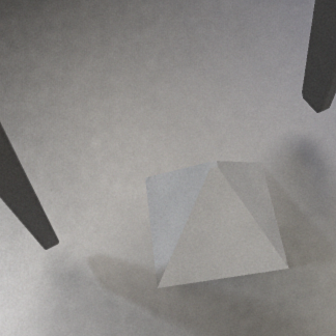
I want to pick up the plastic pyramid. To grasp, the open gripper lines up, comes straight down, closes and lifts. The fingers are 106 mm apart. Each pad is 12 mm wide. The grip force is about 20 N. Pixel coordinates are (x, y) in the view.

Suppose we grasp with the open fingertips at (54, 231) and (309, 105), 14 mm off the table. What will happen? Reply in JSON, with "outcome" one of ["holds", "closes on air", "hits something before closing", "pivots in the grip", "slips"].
{"outcome": "slips"}
